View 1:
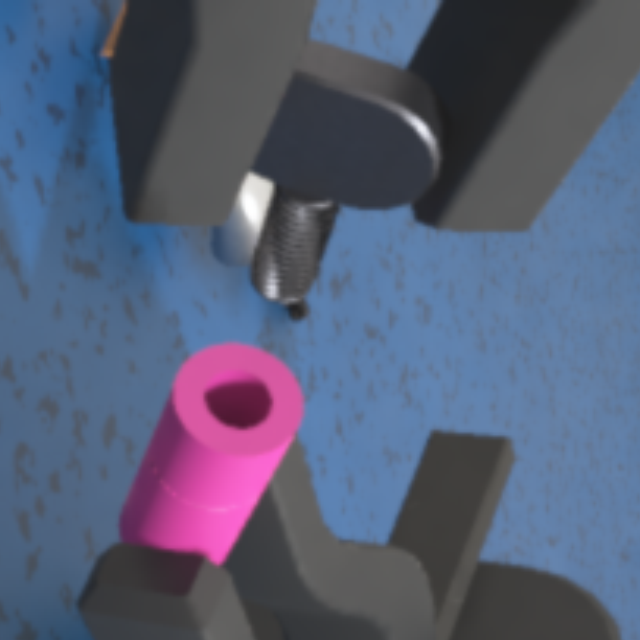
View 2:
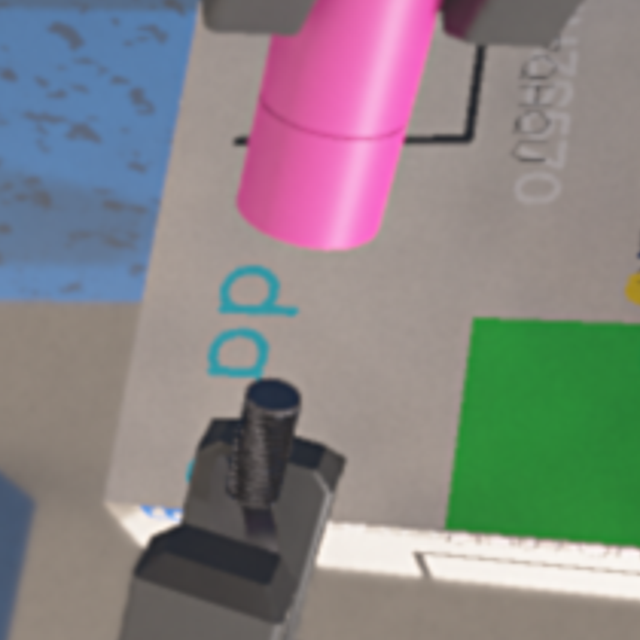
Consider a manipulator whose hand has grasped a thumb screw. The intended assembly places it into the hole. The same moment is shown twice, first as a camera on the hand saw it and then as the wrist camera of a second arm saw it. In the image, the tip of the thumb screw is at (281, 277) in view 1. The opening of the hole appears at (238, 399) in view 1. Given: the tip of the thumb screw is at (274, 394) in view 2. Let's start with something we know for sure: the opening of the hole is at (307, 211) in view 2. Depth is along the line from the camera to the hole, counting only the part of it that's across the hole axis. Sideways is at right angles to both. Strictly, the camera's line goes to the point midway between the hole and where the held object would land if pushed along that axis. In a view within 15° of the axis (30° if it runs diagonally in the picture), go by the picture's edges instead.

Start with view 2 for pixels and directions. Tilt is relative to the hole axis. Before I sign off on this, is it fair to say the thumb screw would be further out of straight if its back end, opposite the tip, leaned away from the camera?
Yes

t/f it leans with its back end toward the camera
false

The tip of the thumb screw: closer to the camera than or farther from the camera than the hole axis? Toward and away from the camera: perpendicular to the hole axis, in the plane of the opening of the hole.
Farther

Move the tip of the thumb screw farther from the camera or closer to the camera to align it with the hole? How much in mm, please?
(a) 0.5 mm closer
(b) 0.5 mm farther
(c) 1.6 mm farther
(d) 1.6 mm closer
d

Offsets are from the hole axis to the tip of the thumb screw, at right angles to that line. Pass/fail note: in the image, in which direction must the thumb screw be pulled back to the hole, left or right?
Left
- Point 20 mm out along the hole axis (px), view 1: (308, 255)
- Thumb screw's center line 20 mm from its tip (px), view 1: (339, 92)
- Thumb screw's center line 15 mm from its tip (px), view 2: (246, 518)
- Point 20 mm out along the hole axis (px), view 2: (256, 417)
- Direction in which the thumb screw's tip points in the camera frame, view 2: [0.03, -0.73, -0.69]
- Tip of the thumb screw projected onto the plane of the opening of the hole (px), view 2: (321, 205)
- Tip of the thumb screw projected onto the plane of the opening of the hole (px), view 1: (219, 407)
